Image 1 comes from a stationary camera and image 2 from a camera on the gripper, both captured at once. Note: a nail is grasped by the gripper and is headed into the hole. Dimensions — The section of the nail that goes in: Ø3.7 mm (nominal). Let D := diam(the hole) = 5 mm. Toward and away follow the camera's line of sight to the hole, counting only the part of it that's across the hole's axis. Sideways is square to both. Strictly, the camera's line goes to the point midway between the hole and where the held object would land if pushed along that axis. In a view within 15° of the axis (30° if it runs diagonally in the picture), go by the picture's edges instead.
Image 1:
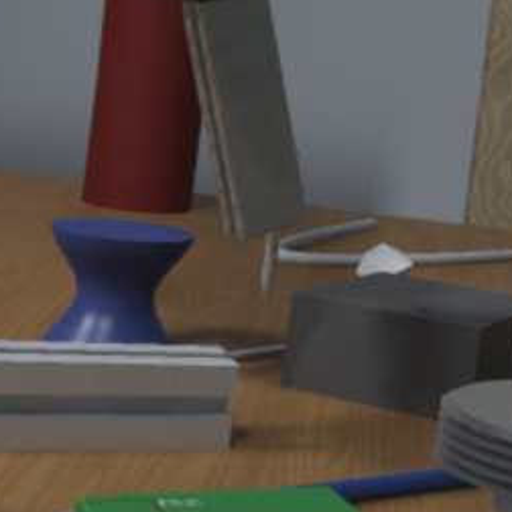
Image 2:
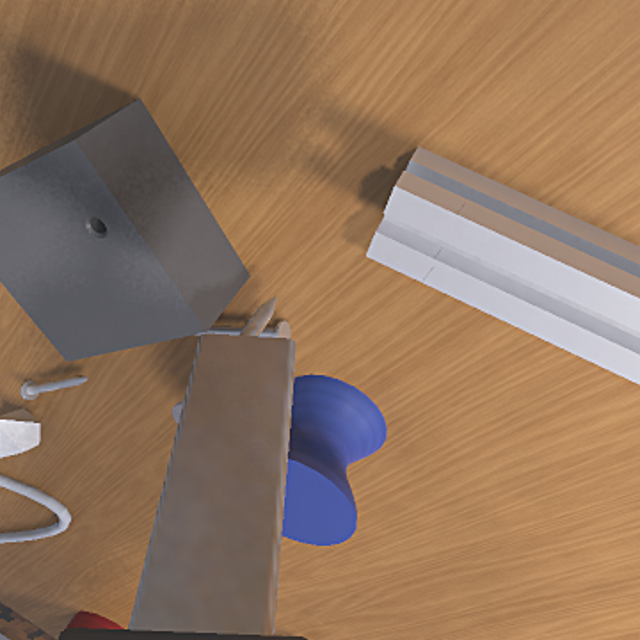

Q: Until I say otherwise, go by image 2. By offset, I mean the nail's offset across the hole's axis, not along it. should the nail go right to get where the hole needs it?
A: no
